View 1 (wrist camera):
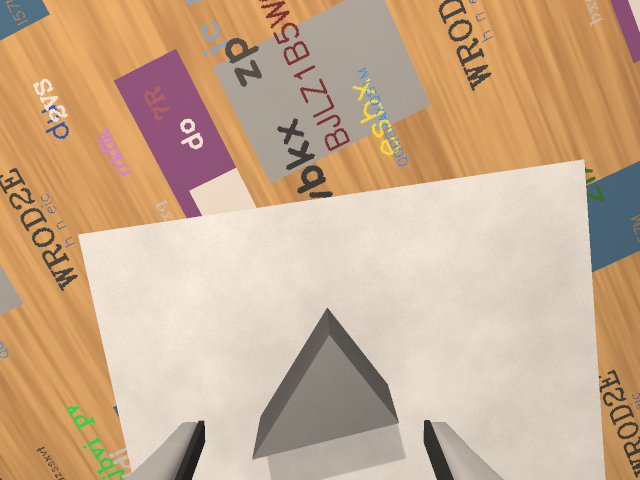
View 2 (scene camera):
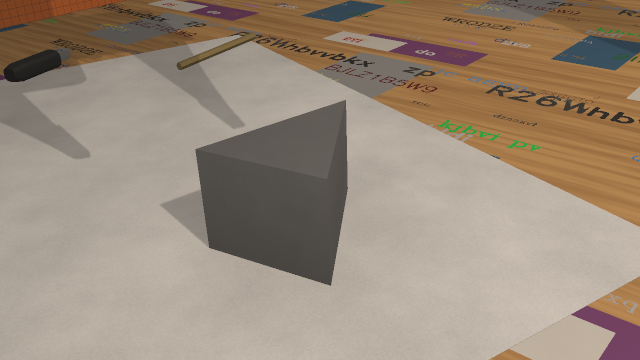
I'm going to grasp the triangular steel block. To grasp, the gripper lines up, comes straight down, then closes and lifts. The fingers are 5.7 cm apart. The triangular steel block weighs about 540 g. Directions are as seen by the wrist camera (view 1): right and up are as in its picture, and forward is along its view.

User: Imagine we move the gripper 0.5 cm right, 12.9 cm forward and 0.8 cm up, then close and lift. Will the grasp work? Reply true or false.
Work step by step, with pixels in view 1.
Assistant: Open fingertips: (267, 325) and (385, 326)
Their height above the table: 1.4 cm
Way in: clear.
The fingers overlap it by 2.7 cm from their tips.
They meet a corner or a slope.
That's too steep for friction to hold.
Answer: false
